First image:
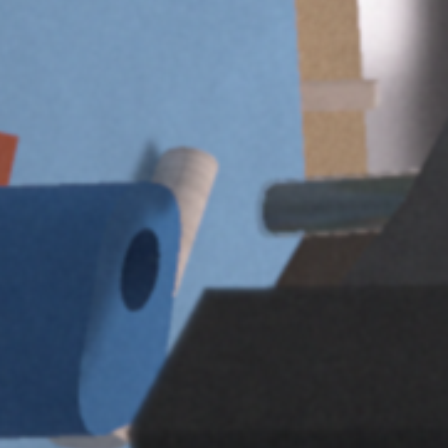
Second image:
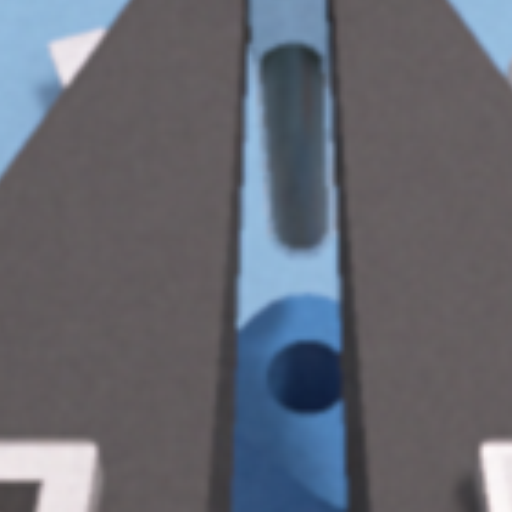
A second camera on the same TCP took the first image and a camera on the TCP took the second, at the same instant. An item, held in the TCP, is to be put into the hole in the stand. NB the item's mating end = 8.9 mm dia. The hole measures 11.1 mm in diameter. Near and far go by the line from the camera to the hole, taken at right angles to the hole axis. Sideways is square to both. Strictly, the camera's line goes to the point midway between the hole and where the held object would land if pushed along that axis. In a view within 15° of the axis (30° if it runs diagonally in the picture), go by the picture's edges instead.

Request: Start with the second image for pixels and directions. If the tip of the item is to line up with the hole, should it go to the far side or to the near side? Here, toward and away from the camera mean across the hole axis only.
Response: near side
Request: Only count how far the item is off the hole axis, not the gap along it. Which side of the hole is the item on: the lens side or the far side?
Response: the far side
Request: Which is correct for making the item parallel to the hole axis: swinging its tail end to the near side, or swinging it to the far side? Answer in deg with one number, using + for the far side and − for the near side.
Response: -1
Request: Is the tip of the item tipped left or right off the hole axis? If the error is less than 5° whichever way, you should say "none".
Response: none
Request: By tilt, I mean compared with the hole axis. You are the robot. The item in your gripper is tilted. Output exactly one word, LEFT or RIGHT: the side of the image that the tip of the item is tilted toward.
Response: RIGHT
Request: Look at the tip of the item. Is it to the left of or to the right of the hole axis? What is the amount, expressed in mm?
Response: left, 1 mm
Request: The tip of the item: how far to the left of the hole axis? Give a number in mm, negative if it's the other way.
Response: 1
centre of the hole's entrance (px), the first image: [141, 269]
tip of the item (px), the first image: [264, 208]
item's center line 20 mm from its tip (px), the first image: [390, 200]
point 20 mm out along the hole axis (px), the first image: [281, 264]
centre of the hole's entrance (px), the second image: [308, 376]
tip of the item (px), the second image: [301, 234]
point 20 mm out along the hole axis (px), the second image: [307, 280]
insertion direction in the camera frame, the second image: [0.02, 0.80, 0.60]
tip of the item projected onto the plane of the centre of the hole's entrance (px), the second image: [302, 299]
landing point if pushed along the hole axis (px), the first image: [176, 211]
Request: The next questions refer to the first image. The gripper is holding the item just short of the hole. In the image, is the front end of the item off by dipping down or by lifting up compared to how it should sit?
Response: down
